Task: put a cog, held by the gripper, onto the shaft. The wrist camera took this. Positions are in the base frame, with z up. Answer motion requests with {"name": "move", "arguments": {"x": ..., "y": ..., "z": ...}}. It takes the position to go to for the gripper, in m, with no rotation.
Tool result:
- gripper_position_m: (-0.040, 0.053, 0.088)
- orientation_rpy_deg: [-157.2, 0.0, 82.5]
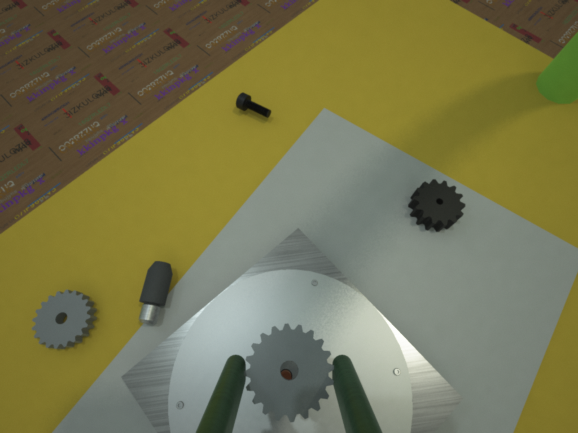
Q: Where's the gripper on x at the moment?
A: -0.040 m
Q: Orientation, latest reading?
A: [-157.2, 0.0, 82.5]
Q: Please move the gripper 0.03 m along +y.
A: {"name": "move", "arguments": {"x": -0.040, "y": 0.083, "z": 0.088}}
